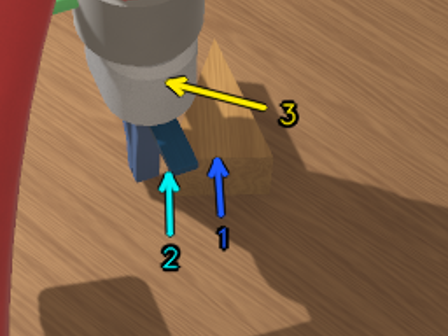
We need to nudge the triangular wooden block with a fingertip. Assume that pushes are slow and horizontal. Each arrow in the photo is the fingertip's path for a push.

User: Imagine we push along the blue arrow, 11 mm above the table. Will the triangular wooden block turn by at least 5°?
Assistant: No.
